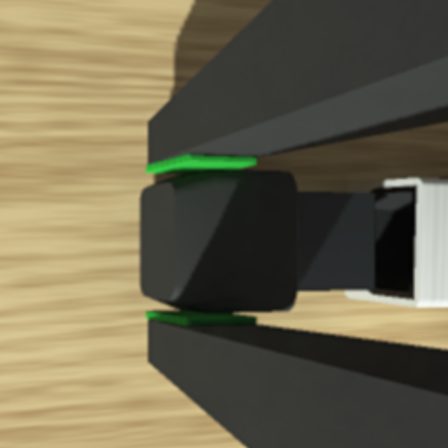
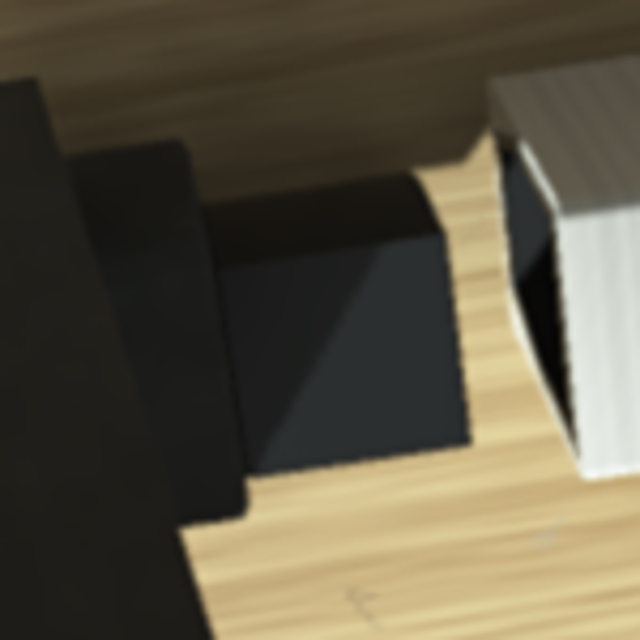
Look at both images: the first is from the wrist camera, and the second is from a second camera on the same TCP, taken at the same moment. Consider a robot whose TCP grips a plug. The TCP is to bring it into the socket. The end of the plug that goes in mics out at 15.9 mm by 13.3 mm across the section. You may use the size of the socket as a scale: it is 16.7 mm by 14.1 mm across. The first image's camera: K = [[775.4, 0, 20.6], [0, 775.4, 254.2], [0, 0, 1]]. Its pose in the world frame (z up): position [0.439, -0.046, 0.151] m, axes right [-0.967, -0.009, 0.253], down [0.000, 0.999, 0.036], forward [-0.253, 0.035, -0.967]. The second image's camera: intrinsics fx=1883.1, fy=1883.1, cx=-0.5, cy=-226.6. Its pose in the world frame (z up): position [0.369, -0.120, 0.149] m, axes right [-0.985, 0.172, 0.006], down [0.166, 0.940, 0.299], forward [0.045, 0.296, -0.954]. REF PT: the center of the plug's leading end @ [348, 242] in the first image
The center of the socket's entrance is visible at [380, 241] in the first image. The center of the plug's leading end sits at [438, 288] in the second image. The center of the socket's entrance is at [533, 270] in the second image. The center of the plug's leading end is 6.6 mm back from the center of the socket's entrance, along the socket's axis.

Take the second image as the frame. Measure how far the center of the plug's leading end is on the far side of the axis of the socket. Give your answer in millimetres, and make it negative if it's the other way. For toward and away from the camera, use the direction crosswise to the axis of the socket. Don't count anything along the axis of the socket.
0.0

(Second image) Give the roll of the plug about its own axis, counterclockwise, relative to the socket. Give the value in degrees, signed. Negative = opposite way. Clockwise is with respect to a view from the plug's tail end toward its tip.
+2
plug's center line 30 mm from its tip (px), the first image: [189, 241]
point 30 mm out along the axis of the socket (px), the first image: [225, 240]
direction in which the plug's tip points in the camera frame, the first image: [0.97, 0.00, 0.25]
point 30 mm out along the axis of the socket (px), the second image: [100, 337]
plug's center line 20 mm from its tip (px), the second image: [150, 332]
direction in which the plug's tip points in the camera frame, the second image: [0.99, -0.17, -0.05]
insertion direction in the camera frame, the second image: [0.99, -0.17, -0.05]
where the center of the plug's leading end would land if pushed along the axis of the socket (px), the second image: [534, 273]
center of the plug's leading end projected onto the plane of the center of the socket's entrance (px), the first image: [381, 242]
